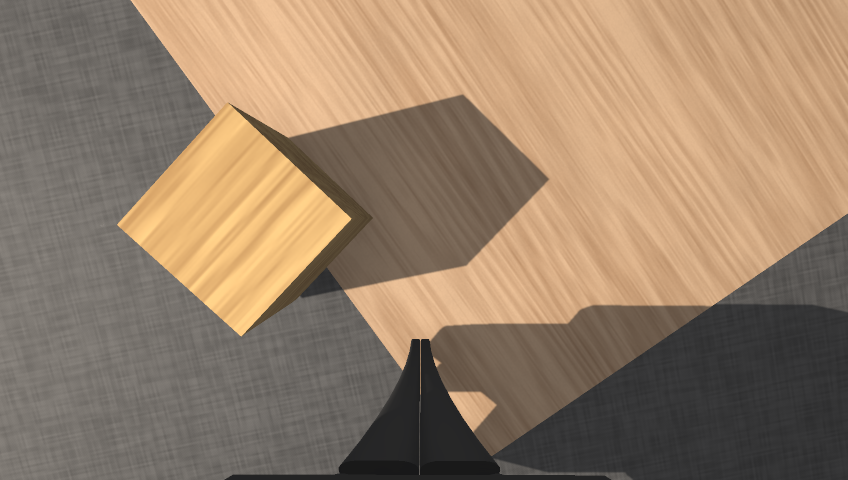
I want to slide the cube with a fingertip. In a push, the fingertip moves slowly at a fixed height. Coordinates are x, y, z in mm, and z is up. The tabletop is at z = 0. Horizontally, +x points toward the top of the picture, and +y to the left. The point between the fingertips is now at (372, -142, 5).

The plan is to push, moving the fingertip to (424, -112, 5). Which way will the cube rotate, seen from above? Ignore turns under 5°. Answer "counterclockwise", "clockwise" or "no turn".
counterclockwise
